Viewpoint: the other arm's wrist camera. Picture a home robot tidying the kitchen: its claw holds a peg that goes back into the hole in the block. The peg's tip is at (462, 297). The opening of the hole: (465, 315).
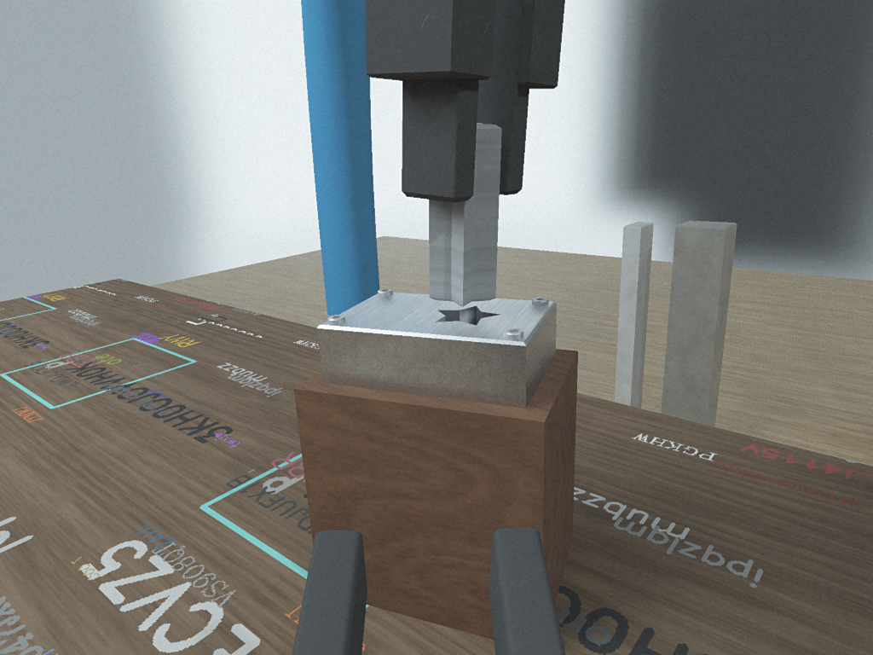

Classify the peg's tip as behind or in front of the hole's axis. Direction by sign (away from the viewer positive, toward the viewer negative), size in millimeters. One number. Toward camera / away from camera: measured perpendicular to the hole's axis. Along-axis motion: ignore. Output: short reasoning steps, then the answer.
Tip at (462, 297), hole at (465, 315)
Gap along the axis ≈ 6.9 mm
Pushed straight in, it lands at (462, 315)
Its miss has a component of 0.2 px away from the viewer
Scale that way ≈ 0.75 px/mm
Offset = 0.2 / 0.75 = 0.3 mm
Answer: +0.3

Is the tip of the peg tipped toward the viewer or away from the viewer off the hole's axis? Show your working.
If it were straight, the peg would be seen about 75° from end-on
It's seen about 71° from end-on
Its rear end leans 75 - 71 = 4° toward the viewer, so its tip points away from the viewer
Answer: Away

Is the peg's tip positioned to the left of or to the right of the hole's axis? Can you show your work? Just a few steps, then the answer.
Tip at (462, 297), hole at (465, 315)
Gap along the axis ≈ 6.9 mm
Pushed straight in, it lands at (462, 315)
Its miss has a component of 2.3 px to the left
Scale that way ≈ 2.63 px/mm
Offset = 2.3 / 2.63 = 0.9 mm
Answer: Left

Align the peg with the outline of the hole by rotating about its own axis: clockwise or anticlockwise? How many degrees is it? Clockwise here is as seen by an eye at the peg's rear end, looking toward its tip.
Anticlockwise, 16°

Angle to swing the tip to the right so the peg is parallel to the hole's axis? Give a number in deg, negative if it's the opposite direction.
+2

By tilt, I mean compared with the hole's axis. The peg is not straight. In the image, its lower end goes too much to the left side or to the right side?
left
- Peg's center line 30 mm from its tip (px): (463, 218)
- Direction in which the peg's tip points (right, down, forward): [0.00, 0.93, 0.37]
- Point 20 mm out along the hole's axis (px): (463, 263)
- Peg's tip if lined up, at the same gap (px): (464, 297)
